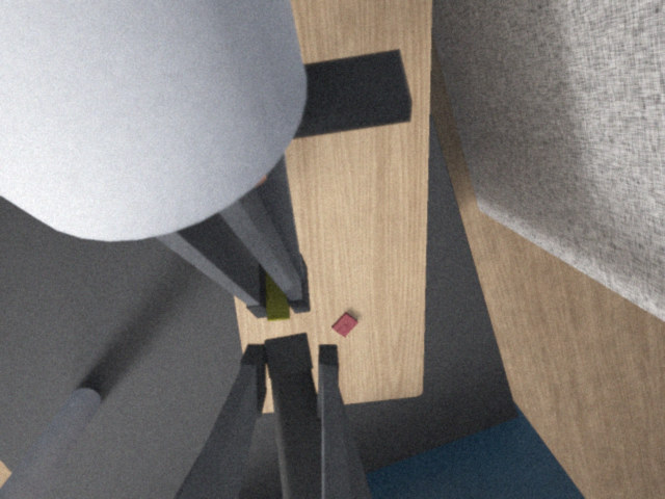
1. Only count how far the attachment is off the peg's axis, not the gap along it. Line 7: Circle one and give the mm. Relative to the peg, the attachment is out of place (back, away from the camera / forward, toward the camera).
Forward, toward the camera, 3.5 mm
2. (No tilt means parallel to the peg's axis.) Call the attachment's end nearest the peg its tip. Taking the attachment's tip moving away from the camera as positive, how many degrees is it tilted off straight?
-8°
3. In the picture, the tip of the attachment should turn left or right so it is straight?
right
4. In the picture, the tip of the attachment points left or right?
left
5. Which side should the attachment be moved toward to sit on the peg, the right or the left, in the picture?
left
